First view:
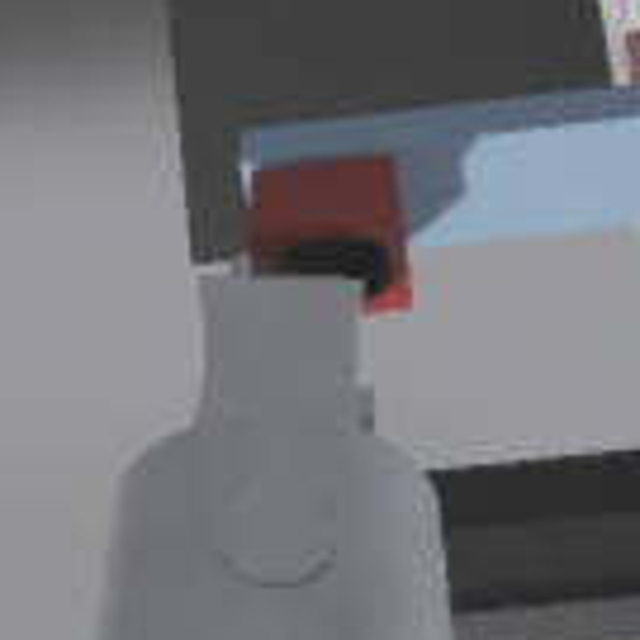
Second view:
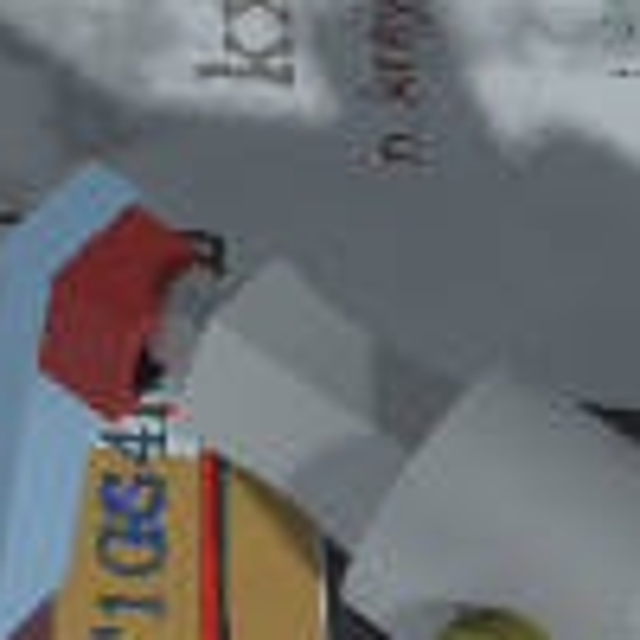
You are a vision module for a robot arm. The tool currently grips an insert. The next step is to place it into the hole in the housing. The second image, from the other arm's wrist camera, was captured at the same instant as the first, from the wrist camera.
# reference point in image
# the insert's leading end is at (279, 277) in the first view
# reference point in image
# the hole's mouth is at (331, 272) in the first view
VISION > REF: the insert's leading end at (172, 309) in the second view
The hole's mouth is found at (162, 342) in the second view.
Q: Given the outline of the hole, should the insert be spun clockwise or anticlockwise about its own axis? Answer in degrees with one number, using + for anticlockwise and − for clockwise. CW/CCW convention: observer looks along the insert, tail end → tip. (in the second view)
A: 10
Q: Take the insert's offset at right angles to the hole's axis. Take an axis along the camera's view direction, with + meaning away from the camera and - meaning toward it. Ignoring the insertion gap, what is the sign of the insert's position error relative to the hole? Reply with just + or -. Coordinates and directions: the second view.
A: -
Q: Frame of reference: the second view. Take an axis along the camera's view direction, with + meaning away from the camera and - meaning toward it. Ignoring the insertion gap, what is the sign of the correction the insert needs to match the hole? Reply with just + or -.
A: +
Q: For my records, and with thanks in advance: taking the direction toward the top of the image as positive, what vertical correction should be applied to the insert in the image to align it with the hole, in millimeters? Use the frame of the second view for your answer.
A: -3.3 mm
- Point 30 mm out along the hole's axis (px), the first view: (339, 515)
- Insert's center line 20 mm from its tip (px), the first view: (276, 429)
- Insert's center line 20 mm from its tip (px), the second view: (340, 424)
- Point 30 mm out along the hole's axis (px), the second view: (414, 517)
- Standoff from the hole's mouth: 0.1 mm
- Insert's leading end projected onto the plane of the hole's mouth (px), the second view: (171, 308)
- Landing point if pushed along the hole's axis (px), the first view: (279, 276)
